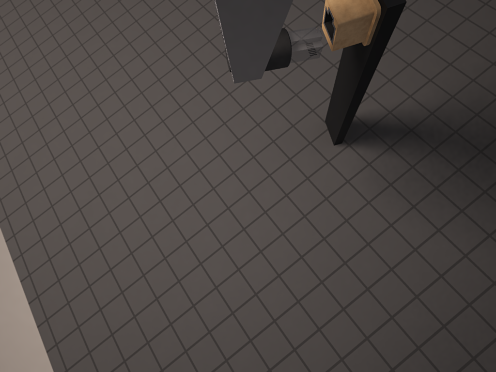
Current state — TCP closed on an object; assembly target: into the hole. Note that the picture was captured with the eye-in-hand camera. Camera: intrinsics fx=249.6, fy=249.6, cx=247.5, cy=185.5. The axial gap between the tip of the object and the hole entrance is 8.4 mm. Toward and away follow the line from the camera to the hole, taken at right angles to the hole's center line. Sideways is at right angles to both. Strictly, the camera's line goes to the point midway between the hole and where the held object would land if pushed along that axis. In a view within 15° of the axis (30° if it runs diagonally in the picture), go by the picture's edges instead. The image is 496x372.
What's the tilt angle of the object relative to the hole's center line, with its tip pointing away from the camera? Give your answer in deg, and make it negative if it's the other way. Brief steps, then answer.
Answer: If it were straight, the object would be seen about 74° from end-on
It's seen about 67° from end-on
Its rear end leans 74 - 67 = 7° nearer to the camera, so its tip points further from the camera
Final answer: 7

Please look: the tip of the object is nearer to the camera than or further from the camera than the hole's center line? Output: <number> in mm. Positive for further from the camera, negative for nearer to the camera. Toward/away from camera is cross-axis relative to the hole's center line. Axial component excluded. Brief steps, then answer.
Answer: Tip at [317, 42], hole at [329, 25]
Gap along the axis ≈ 8.4 mm
Pushed straight in, it lands at [335, 36]
Its miss has a component of 5.5 px nearer to the camera
Scale that way ≈ 0.75 px/mm
Offset = 5.5 / 0.75 = 7.3 mm
Final answer: -7.3

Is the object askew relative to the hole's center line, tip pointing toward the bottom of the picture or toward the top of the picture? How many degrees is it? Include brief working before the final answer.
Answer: Tip at [317, 42]
30 mm back along its center line: [254, 53]
If it were straight, that would be at [255, 62]
The difference has a component of 8.6 px toward the top of the picture
At about 2.39 px/mm, that's 8.6 / 2.39 = 3.6 mm
Its rear end leans asin(3.6 / 30) = 7° that way, so its tip points toward the bottom of the picture
Final answer: down, 7 degrees
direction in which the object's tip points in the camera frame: [0.98, -0.21, 0.07]
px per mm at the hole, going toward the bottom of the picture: 2.4
